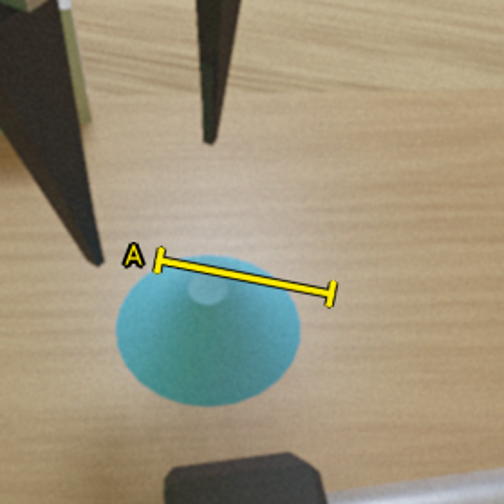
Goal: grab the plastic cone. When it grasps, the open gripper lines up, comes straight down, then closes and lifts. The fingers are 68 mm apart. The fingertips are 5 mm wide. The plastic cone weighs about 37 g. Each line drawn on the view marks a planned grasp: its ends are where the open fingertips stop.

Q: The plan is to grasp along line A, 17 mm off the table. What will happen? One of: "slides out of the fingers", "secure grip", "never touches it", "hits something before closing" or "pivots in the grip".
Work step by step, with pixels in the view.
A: Open fingertips: (159, 260) and (331, 294)
Way in: clear.
The fingers overlap it by 3 mm from their tips.
They meet a corner or a slope.
That's too steep for friction to hold.
Answer: slides out of the fingers
